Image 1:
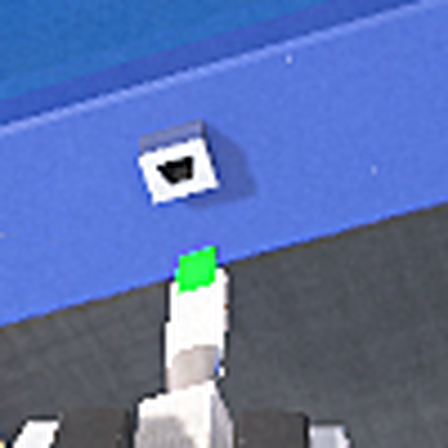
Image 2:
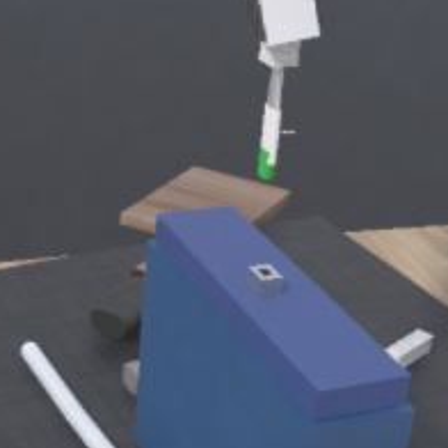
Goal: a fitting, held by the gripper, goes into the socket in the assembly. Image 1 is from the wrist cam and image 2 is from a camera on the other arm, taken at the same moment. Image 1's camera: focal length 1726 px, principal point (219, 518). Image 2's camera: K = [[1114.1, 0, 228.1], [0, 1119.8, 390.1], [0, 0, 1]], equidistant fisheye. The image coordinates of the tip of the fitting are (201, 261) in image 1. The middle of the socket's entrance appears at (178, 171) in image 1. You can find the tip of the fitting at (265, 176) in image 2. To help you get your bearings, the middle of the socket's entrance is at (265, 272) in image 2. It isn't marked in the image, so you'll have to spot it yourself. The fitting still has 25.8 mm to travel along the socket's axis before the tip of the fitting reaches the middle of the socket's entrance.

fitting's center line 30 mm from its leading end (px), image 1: (190, 420)
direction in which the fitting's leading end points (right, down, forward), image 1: [0.03, -0.60, 0.80]
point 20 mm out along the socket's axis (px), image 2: (273, 201)
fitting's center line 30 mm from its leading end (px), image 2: (278, 64)
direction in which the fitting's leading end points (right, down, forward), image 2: [-0.08, 0.82, 0.56]
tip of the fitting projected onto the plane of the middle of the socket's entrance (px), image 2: (255, 267)
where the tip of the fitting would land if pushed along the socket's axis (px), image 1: (201, 153)
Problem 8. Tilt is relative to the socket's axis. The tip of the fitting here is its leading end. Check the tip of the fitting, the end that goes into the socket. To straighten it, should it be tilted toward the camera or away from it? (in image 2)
Toward the camera
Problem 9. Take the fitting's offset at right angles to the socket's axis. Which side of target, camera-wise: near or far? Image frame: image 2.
Far.
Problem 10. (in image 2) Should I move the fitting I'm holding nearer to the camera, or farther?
I should move it nearer.
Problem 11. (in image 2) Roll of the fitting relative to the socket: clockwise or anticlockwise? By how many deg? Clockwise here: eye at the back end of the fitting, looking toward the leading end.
Hard to tell from this view: probably between 18° clockwise and 14° anticlockwise. I'd look again from closer, or from another side.
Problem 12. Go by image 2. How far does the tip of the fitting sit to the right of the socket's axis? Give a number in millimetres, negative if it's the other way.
-3
